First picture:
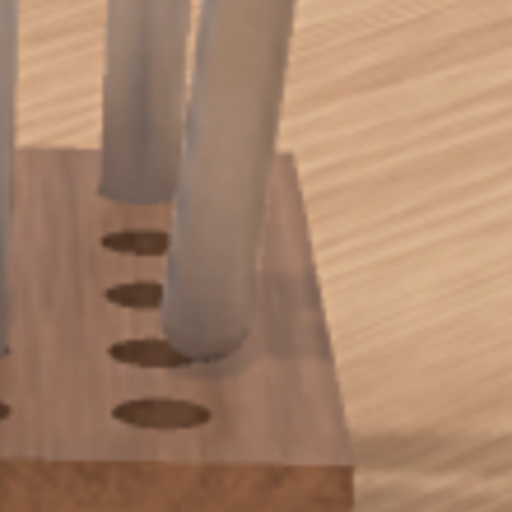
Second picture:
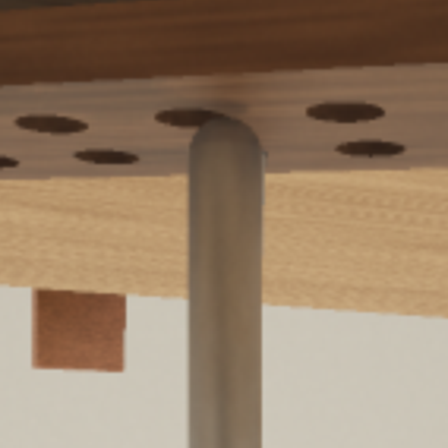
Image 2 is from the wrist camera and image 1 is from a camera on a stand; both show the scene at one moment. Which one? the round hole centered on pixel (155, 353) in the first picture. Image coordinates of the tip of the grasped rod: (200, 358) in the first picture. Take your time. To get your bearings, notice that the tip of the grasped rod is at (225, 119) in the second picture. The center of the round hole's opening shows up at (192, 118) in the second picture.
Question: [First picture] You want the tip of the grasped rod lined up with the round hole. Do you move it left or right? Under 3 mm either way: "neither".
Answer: Left
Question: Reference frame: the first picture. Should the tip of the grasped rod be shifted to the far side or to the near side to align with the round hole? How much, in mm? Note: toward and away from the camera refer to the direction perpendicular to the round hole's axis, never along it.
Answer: Far side, 4.8 mm
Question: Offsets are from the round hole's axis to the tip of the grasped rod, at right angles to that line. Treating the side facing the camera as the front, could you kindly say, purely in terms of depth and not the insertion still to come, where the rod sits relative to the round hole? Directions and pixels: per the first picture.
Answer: In front of it
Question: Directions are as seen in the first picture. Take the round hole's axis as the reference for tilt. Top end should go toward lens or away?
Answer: away
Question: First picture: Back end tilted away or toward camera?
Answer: toward
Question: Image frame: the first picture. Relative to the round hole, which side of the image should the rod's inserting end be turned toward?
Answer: Right
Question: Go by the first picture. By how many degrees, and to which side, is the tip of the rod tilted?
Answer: 4.4° to the left
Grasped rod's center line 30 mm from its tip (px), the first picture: (243, 37)
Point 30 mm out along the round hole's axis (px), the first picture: (171, 29)
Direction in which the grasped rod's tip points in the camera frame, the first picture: [-0.06, 0.87, 0.48]
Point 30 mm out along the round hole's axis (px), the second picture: (183, 384)
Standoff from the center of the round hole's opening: 1.2 mm
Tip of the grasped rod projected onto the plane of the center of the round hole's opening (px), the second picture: (225, 108)
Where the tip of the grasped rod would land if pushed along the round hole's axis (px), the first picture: (200, 370)
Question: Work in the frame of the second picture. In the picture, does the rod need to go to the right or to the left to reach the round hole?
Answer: It needs to go to the left.
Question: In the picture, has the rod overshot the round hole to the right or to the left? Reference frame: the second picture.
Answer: It has overshot to the right.
